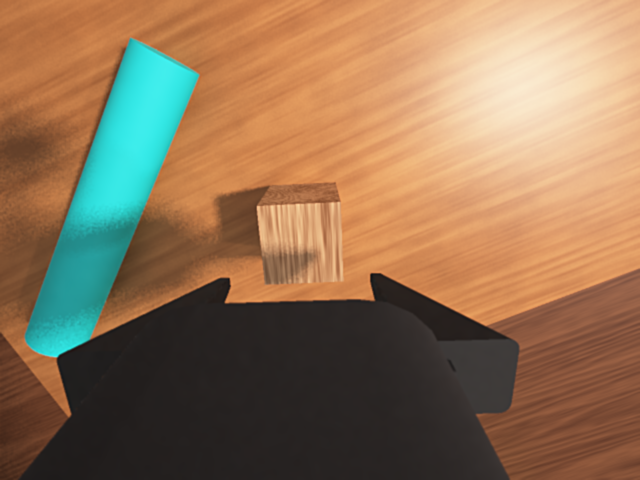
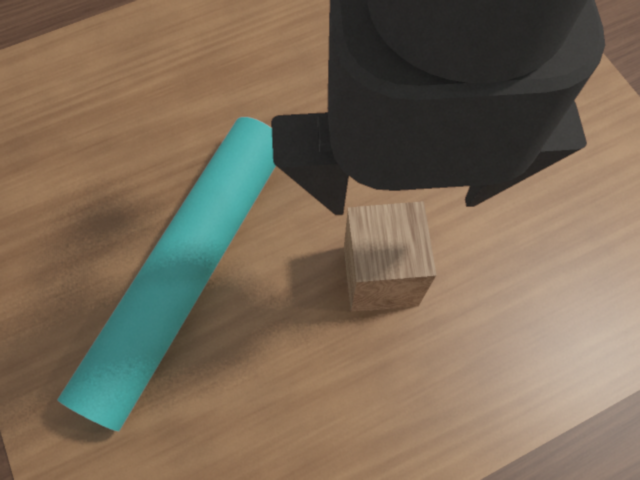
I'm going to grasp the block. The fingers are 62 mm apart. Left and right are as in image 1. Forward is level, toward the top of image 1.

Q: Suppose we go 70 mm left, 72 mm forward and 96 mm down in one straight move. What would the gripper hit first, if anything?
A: The rod
